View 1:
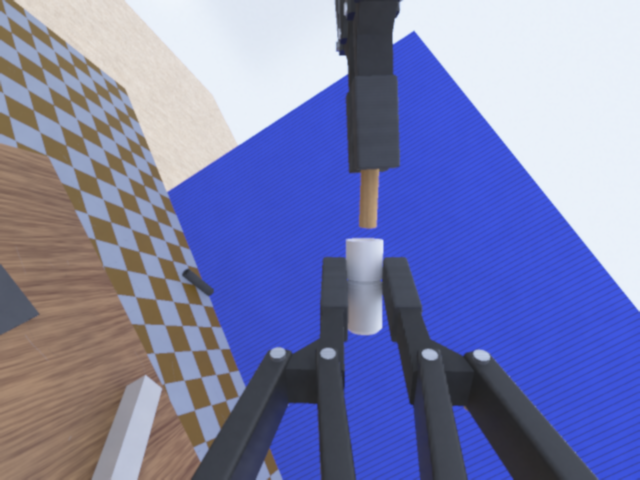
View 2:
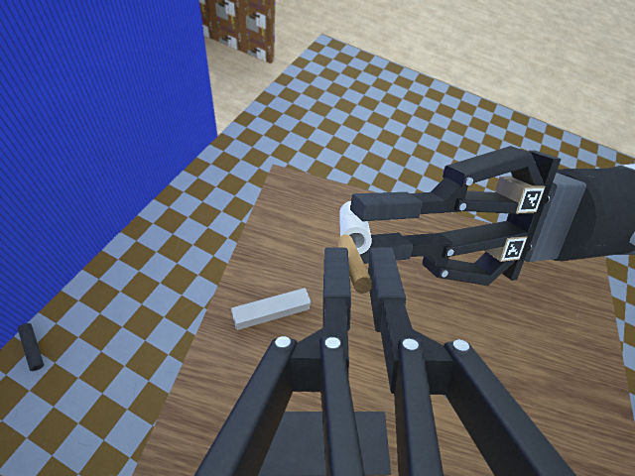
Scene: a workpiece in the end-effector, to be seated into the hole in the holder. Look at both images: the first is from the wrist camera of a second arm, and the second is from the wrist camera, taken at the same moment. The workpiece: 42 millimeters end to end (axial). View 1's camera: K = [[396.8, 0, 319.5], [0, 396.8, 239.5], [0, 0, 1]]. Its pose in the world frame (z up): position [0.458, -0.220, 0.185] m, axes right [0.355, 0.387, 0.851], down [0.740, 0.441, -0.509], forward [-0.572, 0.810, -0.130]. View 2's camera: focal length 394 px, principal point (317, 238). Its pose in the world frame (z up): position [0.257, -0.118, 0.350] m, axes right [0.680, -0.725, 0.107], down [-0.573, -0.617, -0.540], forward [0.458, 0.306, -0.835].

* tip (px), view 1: (367, 226)
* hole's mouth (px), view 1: (364, 240)
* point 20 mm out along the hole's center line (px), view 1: (364, 194)
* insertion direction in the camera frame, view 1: [0.00, 1.00, 0.09]
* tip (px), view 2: (344, 241)
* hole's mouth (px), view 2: (356, 241)
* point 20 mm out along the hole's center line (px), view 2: (358, 259)
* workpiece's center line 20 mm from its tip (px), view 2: (352, 260)
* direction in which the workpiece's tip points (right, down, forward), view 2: [-0.12, -0.42, 0.90]
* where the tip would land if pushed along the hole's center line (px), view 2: (344, 236)
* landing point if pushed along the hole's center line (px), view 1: (367, 238)
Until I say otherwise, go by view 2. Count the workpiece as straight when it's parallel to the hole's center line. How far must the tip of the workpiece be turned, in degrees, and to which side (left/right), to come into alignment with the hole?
9 degrees, right
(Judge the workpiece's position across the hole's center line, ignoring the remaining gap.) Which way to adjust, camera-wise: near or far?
Far.
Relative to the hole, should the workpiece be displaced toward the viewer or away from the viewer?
Away from the viewer
